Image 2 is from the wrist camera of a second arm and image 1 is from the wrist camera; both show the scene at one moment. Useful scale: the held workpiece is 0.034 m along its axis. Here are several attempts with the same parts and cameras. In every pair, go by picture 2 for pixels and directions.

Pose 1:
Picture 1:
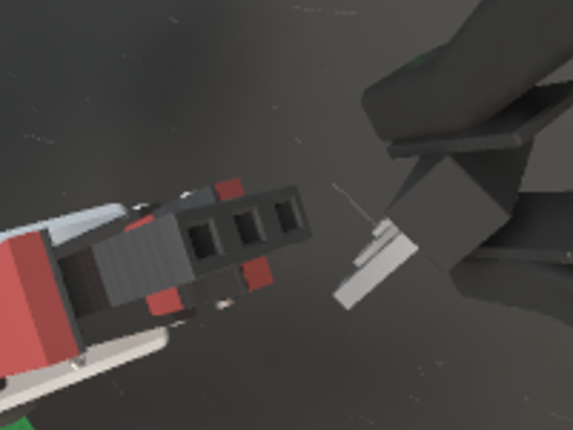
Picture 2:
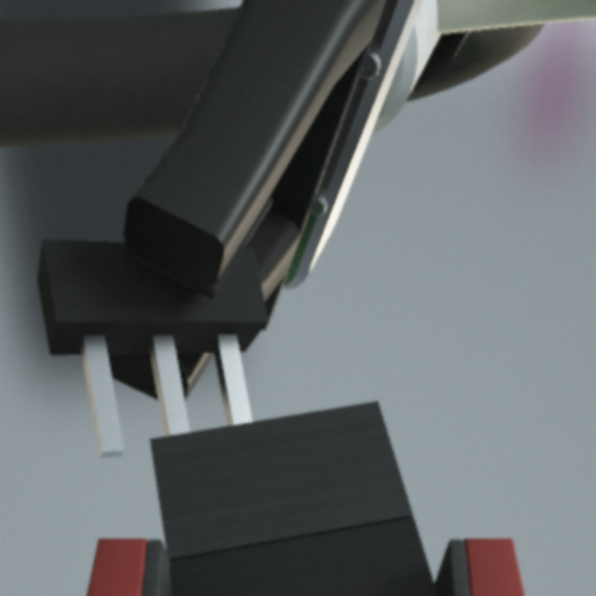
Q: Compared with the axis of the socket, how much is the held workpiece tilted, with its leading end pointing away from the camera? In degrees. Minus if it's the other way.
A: 22

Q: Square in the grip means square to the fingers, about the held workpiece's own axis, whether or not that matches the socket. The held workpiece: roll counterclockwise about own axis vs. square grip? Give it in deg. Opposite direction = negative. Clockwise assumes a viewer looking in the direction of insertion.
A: -1

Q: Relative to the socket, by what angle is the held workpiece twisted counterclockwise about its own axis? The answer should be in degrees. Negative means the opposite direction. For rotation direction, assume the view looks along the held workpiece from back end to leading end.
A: 19

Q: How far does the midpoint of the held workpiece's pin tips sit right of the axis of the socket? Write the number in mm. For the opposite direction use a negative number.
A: -14

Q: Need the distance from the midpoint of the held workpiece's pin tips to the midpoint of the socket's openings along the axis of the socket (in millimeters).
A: 11 mm

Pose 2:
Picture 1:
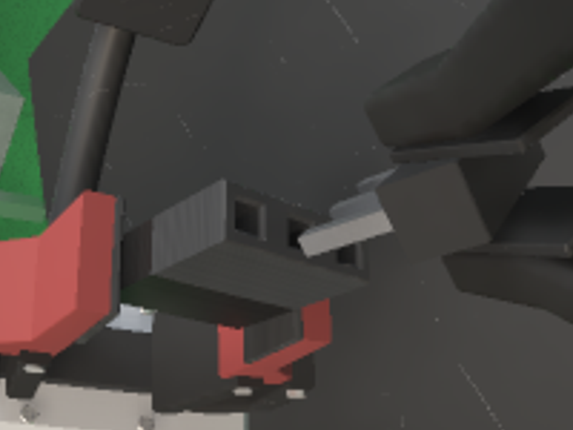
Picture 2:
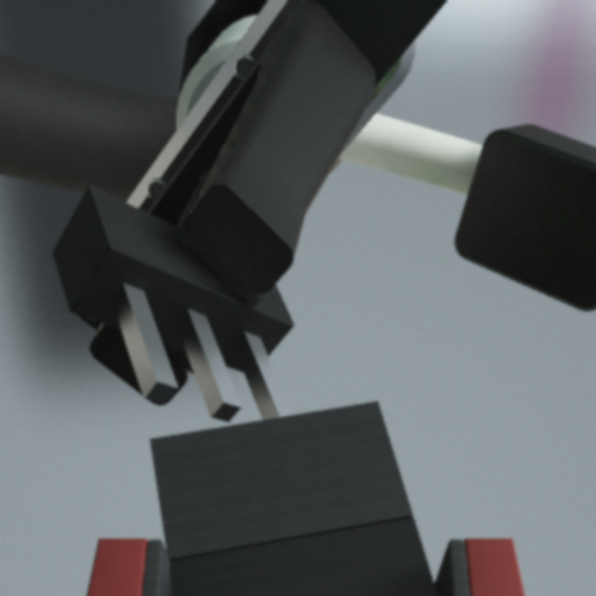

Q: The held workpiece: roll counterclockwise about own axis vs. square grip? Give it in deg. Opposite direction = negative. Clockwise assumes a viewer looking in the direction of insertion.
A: -5

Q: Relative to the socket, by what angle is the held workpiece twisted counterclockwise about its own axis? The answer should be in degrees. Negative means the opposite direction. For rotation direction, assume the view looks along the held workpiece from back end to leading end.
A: 41

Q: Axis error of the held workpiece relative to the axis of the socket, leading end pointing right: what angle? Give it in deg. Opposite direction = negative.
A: 8

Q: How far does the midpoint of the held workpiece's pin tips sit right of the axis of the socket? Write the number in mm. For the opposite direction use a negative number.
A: -5

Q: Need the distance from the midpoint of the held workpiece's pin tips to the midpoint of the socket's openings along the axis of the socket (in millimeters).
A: 4 mm

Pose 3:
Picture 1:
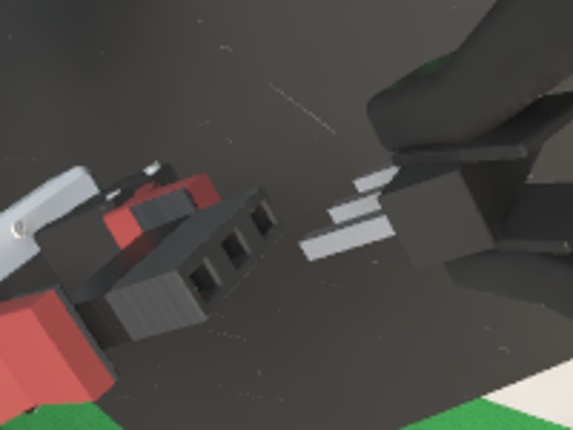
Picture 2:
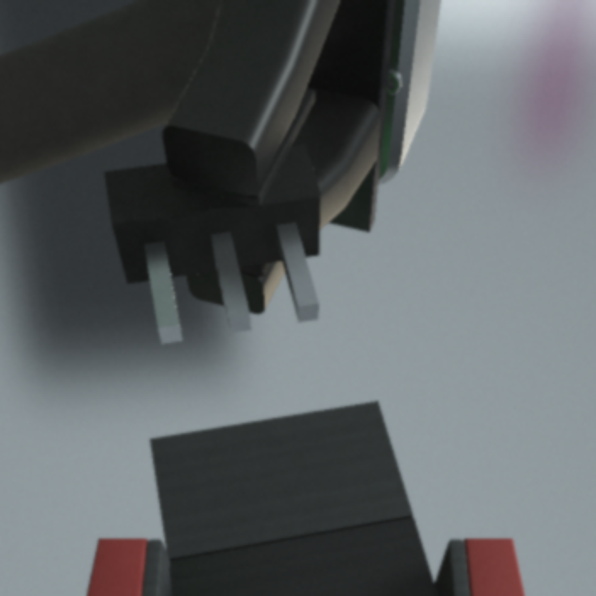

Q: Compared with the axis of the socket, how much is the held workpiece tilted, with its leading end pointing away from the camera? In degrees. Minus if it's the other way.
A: 0

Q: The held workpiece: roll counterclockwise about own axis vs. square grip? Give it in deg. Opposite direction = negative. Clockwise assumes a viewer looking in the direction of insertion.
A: 0

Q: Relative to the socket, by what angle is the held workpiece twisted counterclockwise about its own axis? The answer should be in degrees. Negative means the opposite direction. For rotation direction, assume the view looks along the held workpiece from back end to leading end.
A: 0

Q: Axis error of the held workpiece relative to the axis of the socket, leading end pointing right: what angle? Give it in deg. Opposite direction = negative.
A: 0

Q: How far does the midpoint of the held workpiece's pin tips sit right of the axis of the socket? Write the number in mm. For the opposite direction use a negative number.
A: 0

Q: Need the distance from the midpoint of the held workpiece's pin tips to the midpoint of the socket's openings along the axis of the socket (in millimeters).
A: 25 mm

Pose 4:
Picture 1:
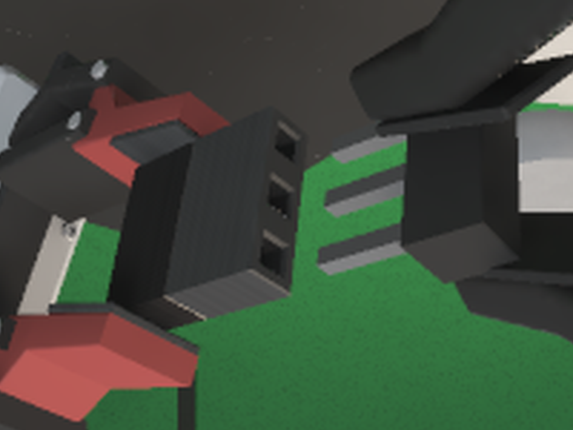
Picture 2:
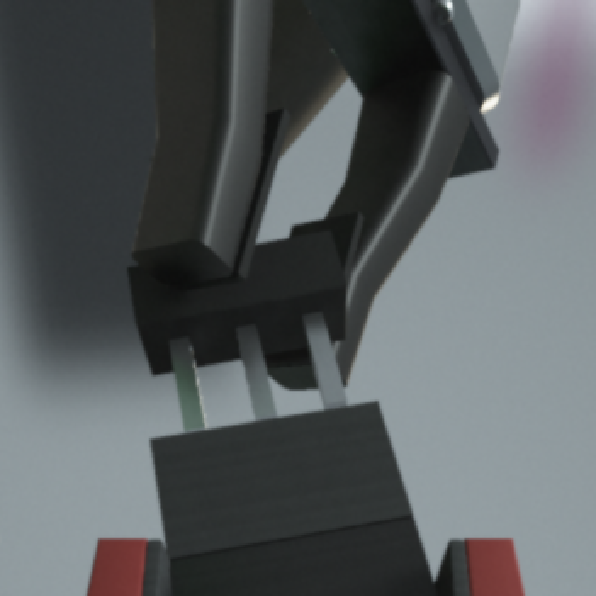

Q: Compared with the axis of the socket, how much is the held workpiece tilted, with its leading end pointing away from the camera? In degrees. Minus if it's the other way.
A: 0

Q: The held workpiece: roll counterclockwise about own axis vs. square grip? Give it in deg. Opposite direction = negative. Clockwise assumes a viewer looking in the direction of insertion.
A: 31

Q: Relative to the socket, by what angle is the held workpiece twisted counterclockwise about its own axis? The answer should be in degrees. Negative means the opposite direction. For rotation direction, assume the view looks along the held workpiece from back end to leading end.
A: -2

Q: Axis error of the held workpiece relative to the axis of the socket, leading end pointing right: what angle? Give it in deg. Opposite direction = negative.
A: 0

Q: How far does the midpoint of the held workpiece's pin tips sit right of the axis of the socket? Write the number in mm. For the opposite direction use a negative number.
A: 1

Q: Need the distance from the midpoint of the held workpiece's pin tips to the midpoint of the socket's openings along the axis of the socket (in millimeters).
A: 8 mm
